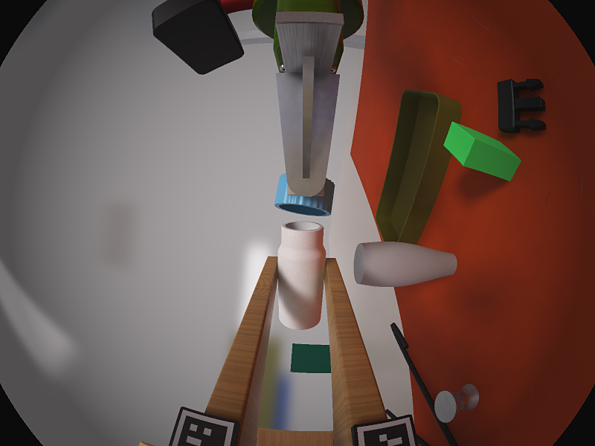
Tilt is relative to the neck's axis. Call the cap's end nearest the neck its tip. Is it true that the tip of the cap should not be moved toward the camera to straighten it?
Yes

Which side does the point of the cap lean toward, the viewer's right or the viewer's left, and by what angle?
The viewer's left, 7.7°
